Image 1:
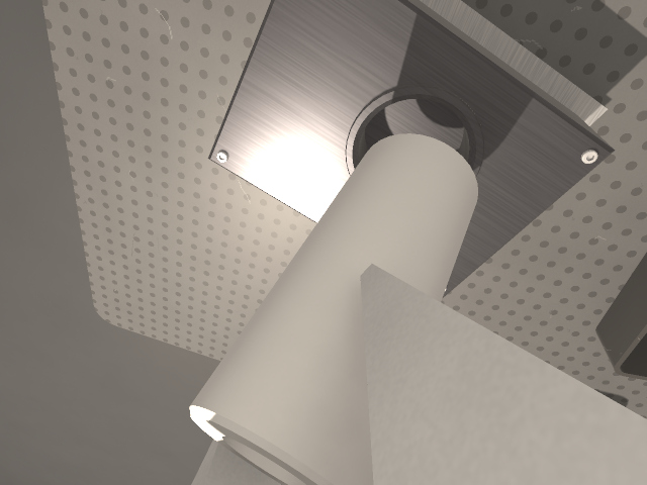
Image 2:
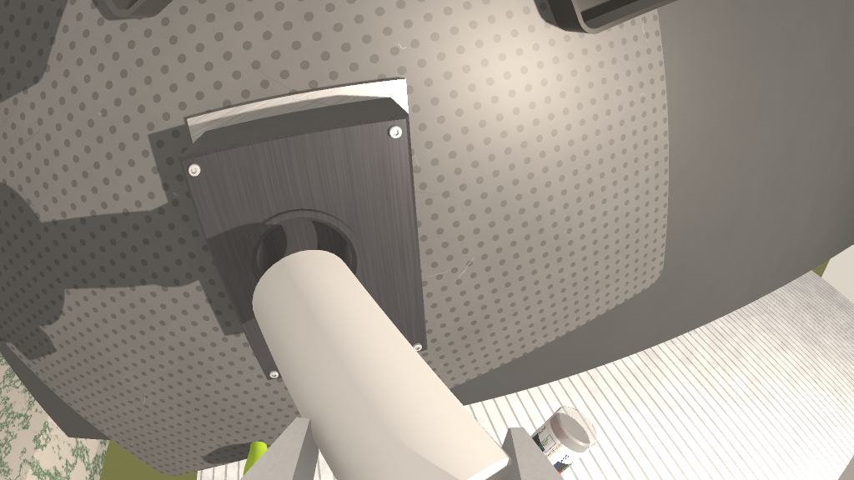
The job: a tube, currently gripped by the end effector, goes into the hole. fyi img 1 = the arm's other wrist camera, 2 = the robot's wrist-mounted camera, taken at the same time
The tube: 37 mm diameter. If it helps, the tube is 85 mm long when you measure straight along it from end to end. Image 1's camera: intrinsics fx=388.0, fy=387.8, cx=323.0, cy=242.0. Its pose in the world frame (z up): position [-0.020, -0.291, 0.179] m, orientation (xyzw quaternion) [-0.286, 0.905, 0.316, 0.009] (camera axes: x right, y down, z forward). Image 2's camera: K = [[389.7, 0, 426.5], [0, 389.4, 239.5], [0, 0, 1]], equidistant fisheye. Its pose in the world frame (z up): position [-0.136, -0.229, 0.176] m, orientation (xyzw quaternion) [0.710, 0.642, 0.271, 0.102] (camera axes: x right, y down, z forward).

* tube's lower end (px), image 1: (415, 186)
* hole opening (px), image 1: (412, 156)
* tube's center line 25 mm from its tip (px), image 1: (386, 242)
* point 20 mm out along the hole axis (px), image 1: (411, 181)
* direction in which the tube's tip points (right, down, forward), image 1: [0.45, -0.69, 0.57]
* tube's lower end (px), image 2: (303, 295)
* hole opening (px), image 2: (304, 265)
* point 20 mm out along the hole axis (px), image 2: (304, 296)
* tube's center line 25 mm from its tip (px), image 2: (332, 344)
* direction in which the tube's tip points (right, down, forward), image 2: [-0.57, -0.50, 0.65]
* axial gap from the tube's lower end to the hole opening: 21.4 mm
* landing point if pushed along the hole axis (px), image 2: (303, 261)
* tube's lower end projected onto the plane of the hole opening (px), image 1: (415, 159)
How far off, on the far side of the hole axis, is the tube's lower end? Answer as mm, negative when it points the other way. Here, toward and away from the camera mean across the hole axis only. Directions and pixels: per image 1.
+1.2
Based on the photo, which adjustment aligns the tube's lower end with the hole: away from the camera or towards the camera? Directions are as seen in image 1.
towards
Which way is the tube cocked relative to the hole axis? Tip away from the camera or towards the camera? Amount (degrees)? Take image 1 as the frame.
12° towards
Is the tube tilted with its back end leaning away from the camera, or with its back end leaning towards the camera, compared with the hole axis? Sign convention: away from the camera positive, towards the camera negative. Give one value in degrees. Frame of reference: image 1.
+12
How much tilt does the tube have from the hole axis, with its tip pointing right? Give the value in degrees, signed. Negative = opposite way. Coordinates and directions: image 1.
+17
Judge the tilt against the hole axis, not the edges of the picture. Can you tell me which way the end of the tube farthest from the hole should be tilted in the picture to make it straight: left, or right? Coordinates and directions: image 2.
Left
